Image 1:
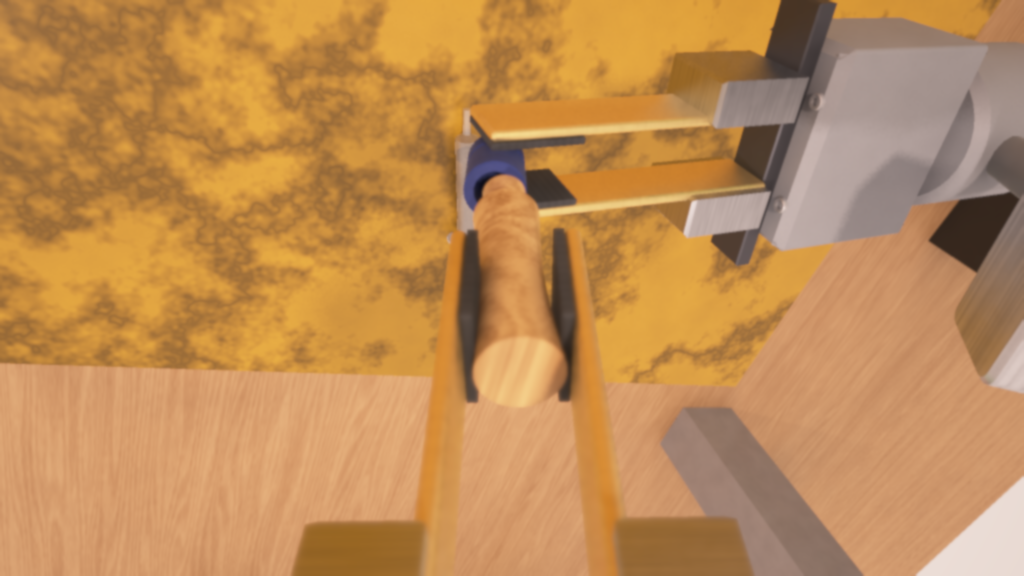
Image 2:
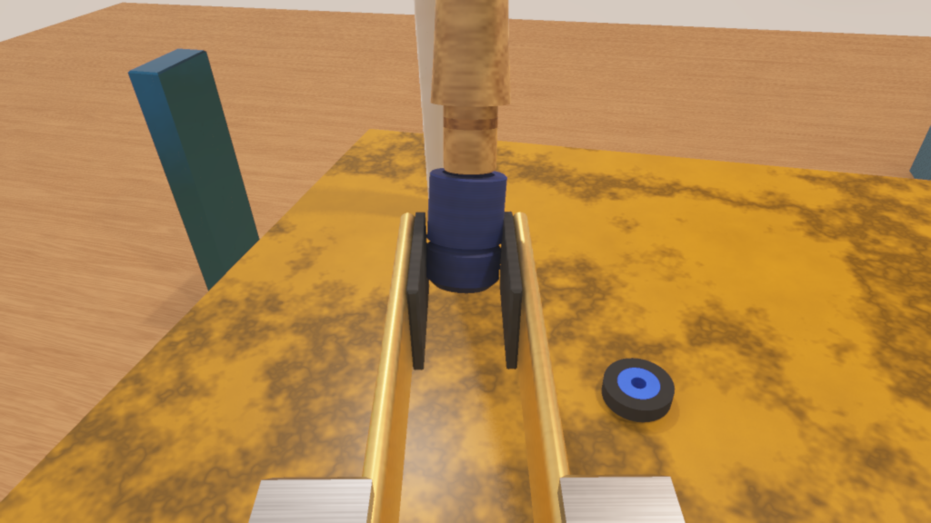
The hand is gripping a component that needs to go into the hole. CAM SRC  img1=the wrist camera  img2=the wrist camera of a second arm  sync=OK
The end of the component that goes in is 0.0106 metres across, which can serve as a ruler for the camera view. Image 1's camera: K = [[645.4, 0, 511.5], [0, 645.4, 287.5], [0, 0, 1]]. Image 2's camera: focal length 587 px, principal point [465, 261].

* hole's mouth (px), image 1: [494, 191]
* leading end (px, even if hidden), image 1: [504, 193]
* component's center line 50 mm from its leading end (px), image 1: [515, 314]
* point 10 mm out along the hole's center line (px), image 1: [494, 208]
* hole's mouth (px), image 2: [468, 173]
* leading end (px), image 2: [469, 169]
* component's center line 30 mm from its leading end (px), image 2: [472, 6]
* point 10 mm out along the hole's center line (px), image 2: [471, 123]
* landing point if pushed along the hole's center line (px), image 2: [469, 175]
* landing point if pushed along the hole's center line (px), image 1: [504, 191]
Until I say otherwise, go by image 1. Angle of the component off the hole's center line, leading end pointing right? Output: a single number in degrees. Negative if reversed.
-3
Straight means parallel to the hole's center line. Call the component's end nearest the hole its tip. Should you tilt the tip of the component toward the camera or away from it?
away
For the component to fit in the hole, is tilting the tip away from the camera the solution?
Yes
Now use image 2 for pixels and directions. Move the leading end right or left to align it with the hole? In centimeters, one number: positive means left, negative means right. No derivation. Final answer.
+0.02
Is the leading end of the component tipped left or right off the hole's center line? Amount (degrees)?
right, 3°
